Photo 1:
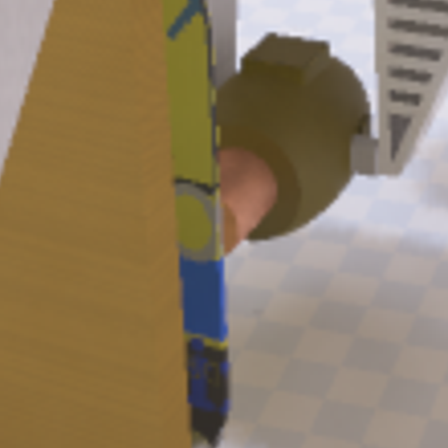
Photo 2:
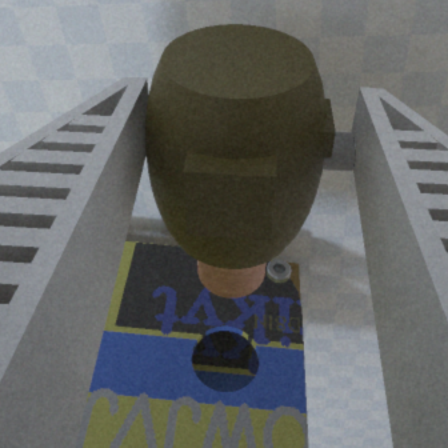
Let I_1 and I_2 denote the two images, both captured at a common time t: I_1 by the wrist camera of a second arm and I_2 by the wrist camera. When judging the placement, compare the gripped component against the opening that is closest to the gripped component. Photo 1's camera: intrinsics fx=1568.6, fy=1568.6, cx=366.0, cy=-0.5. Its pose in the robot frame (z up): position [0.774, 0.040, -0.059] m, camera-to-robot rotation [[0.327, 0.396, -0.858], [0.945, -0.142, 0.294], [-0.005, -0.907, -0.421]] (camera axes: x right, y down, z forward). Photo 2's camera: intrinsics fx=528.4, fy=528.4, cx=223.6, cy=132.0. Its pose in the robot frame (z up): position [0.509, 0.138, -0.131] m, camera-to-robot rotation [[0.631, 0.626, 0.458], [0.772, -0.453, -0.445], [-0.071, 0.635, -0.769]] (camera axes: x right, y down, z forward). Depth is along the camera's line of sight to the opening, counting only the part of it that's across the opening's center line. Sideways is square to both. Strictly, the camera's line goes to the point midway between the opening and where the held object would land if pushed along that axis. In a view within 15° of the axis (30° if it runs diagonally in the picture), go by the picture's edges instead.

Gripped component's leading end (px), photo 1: (202, 223)
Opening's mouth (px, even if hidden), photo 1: (121, 285)
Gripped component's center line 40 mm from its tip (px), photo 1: (303, 116)
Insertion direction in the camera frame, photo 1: [-0.40, 0.39, -0.83]
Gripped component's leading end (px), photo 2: (231, 271)
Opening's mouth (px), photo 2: (225, 357)
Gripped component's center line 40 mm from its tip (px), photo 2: (236, 92)
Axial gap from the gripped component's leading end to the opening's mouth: 24.3 mm
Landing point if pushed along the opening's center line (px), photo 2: (223, 337)
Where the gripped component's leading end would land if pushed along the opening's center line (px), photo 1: (119, 310)
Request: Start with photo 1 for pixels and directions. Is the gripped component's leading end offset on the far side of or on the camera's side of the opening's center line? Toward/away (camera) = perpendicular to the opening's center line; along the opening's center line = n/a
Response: Far side
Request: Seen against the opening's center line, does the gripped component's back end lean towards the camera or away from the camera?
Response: Away
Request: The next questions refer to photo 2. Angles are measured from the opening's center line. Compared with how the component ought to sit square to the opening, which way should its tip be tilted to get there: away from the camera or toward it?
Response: Away from the camera
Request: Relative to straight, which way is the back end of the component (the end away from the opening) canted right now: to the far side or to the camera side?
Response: Far side
